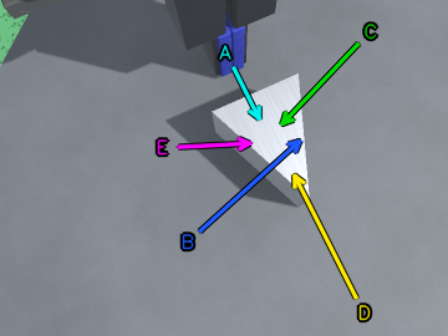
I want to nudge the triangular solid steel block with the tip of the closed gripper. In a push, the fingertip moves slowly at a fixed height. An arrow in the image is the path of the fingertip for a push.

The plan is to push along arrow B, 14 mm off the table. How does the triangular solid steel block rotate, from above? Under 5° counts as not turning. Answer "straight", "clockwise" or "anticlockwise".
anticlockwise
